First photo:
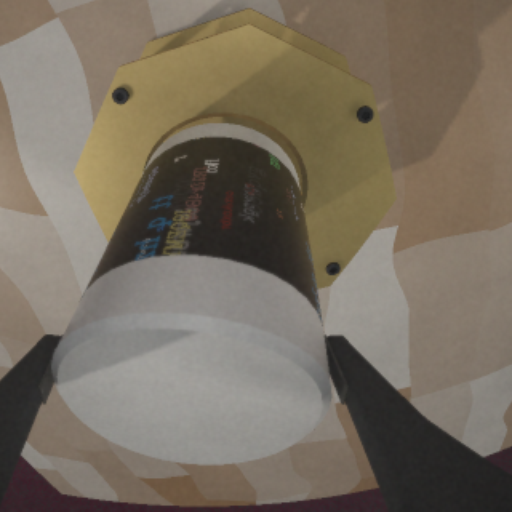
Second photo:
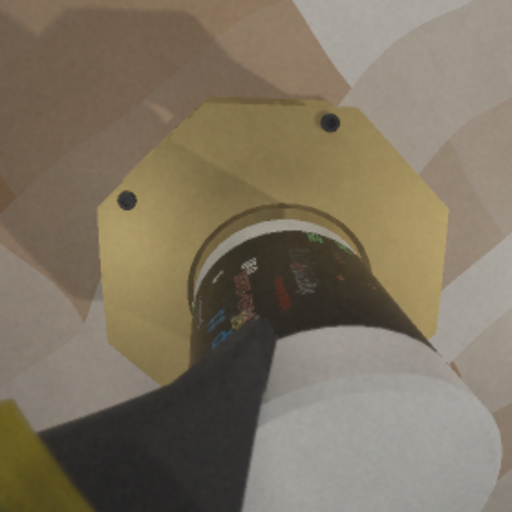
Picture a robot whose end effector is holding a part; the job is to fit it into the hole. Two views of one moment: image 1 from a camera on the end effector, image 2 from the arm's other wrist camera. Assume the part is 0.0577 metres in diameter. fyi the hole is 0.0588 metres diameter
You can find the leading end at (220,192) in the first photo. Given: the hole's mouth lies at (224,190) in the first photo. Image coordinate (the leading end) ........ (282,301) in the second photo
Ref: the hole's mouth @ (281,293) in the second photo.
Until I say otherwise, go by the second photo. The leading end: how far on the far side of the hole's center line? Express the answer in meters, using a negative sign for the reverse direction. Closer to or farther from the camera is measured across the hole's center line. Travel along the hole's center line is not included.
+0.0013
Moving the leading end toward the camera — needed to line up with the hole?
yes
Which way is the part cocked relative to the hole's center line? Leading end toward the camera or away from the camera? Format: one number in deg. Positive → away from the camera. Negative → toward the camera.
+0.1
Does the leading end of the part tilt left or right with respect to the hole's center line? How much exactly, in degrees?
0.4 degrees left
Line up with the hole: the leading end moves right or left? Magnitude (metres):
0.0006 m right
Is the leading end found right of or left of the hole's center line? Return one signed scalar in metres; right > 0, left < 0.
-0.0006
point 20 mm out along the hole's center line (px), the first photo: (220,218)
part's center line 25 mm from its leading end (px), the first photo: (215,230)
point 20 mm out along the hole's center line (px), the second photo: (290,319)
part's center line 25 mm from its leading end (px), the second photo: (293,336)
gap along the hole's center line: 0.0034 m
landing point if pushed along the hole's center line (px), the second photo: (281,296)
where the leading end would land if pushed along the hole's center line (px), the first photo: (221,188)
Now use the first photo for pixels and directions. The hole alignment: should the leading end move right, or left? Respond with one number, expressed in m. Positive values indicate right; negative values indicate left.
+0.0012
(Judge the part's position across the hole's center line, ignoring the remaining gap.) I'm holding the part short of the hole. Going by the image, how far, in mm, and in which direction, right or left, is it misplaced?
1.2 mm, left
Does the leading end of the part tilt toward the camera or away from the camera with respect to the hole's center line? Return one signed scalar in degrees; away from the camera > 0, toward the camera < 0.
-0.4
